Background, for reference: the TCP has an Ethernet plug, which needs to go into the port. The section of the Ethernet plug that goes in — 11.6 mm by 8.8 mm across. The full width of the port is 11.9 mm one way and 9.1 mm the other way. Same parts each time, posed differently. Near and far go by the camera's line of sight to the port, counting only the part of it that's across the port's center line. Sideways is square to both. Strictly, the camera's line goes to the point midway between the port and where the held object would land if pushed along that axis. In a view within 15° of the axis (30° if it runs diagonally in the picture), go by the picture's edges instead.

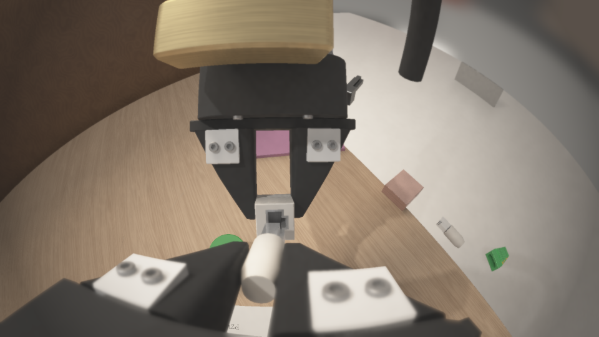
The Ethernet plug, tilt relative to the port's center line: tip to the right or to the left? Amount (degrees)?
7 deg right
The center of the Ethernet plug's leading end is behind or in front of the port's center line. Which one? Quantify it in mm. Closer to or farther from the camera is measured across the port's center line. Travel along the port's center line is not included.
2.7 mm behind
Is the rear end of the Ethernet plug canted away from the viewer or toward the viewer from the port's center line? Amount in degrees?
1 deg away
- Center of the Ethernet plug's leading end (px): (273, 234)
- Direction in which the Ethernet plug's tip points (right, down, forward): [0.00, -0.12, 0.99]
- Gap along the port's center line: 7.9 mm

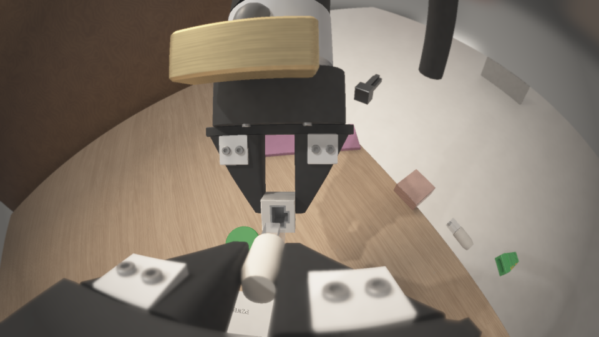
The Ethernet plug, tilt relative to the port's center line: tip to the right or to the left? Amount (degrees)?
0 deg
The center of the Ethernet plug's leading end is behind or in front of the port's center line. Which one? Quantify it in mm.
0.0 mm
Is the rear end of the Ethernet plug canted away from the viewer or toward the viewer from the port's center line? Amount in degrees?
0 deg
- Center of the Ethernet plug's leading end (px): (273, 234)
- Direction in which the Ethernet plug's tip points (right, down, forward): [0.00, -0.12, 0.99]
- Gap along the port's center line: 24.0 mm

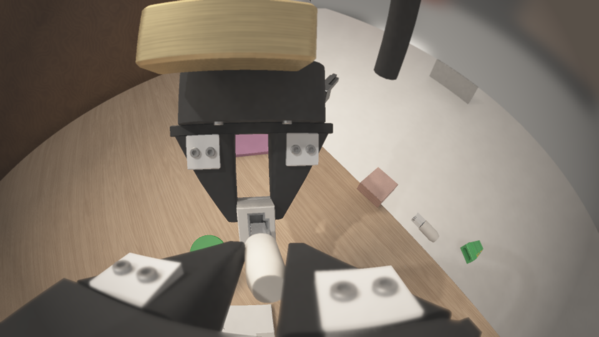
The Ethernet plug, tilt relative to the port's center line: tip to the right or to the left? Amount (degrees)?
0 deg
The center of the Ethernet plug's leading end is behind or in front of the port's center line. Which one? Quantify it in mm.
0.0 mm
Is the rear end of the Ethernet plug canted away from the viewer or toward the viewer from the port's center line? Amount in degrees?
0 deg
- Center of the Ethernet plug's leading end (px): (258, 234)
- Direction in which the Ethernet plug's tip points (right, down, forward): [-0.25, -0.12, 0.96]
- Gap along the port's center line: 10.7 mm

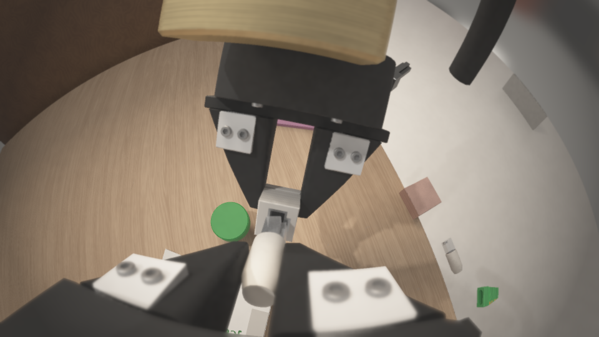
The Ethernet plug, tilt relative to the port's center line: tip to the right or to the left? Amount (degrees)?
0 deg
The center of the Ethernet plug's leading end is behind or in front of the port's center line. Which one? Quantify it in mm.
0.1 mm in front
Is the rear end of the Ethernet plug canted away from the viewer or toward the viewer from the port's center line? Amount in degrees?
0 deg
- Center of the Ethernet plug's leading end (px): (274, 226)
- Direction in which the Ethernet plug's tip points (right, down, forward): [0.02, -0.29, 0.96]
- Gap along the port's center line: 4.0 mm

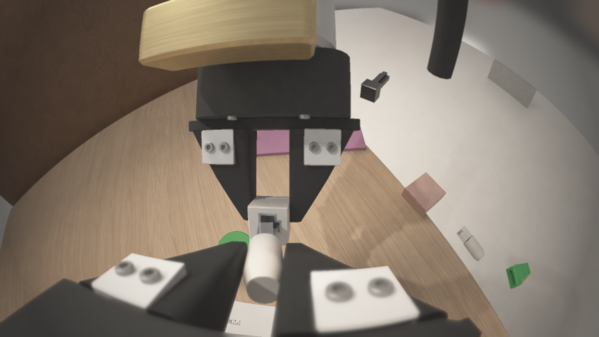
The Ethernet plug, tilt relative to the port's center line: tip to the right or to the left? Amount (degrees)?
7 deg left
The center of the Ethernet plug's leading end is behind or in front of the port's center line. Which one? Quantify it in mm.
1.6 mm behind
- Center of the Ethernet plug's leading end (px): (266, 233)
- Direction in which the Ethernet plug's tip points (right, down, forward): [-0.12, -0.13, 0.98]
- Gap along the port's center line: 4.1 mm
